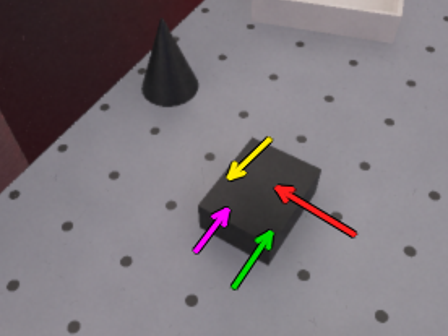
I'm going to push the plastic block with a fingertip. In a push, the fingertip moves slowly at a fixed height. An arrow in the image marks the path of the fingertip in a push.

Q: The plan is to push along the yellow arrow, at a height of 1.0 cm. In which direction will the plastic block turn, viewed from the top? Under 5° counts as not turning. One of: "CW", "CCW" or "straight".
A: CCW
